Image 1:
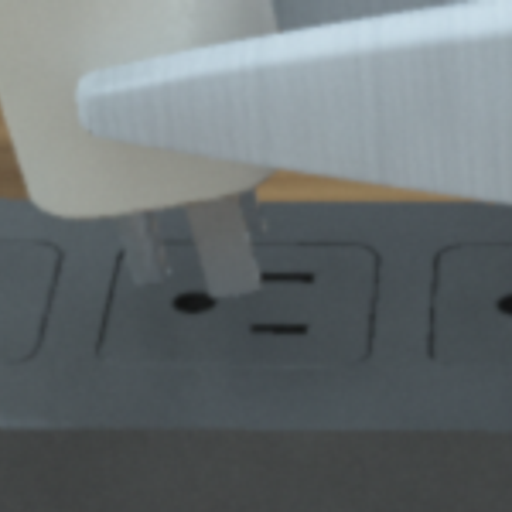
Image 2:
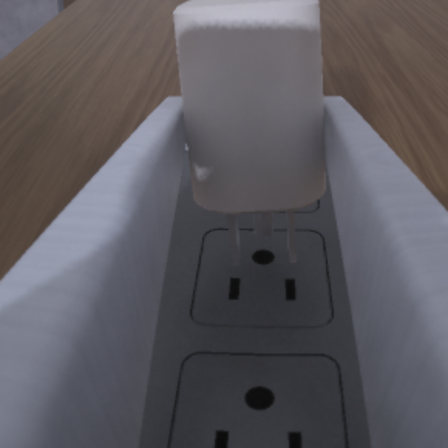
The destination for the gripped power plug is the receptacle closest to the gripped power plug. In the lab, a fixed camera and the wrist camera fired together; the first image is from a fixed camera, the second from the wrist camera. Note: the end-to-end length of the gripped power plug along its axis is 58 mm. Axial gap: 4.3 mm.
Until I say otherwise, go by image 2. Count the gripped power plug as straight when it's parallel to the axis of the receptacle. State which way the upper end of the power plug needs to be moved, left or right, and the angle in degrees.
Right, 4.2 degrees

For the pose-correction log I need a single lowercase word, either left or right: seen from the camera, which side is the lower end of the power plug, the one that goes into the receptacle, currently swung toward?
right

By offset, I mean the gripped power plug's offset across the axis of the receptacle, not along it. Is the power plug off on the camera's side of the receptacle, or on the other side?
the other side

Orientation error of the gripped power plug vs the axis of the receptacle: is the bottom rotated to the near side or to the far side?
Near side

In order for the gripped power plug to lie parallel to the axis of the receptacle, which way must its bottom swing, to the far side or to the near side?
Far side
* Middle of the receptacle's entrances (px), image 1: [241, 302]
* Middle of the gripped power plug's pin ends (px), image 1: [198, 270]
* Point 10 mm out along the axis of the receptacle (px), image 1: [236, 230]
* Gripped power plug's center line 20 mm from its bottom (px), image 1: [159, 130]
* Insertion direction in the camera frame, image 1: [-0.01, 0.78, 0.63]
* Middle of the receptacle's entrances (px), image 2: [262, 273]
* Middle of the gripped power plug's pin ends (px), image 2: [264, 246]
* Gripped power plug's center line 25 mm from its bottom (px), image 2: [257, 149]
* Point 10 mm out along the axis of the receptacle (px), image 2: [263, 242]
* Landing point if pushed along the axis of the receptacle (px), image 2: [264, 259]
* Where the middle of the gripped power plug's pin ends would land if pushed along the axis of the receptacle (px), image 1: [201, 301]
